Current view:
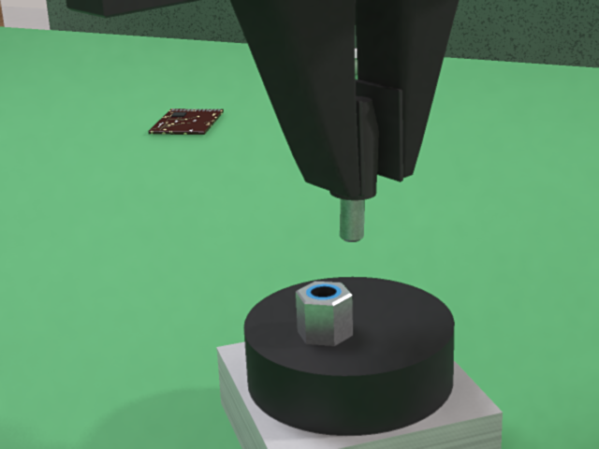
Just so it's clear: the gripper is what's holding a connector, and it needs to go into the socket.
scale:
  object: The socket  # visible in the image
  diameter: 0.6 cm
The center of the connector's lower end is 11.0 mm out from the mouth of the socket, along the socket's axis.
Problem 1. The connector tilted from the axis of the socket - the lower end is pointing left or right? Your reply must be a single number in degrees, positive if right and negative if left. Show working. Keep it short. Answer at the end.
Lower end at [351, 239]
30 mm back along its center line: [355, 109]
If it were straight, that would be at [348, 110]
The difference has a component of 7.4 px right
At about 4.67 px/mm, that's 7.4 / 4.67 = 1.6 mm
Its back end leans asin(1.6 / 30) = 3° that way, so its lower end points left
=> -3
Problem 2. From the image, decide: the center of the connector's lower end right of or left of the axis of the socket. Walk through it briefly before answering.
Lower end at [351, 239], socket at [323, 291]
Gap along the axis ≈ 11.0 mm
Pushed straight in, it lands at [352, 283]
Its miss has a component of 29.1 px right
Scale that way ≈ 4.4 px/mm
Offset = 29.1 / 4.4 = 6.6 mm
=> right
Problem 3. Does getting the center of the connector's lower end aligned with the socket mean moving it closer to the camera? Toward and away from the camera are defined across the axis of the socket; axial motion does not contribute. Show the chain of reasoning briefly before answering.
Lower end at [351, 239], socket at [323, 291]
Gap along the axis ≈ 11.0 mm
Pushed straight in, it lands at [352, 283]
Its miss has a component of 7.6 px farther from the camera
Scale that way ≈ 1.92 px/mm
Offset = 7.6 / 1.92 = 4.0 mm
=> yes
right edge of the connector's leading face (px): [360, 239]
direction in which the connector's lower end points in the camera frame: [-0.01, 0.94, 0.34]
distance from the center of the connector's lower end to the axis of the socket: 7.7 mm
